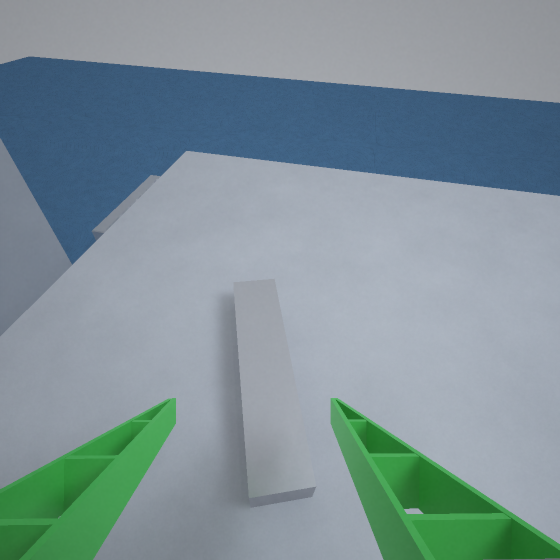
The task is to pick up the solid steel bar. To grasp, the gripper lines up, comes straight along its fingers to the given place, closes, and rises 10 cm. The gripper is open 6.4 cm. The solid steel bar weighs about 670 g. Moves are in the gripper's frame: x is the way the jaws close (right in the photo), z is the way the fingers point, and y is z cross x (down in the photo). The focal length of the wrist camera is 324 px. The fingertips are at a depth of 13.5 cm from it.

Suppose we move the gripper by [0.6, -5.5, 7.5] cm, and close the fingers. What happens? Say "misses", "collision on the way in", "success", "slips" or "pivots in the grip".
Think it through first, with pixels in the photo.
Open fingertips: [220, 279] and [319, 280]
Their height above the table: 4.5 cm
Way in: clear.
Between the pads: nothing. They close 3.0 cm short of it.
Answer: misses
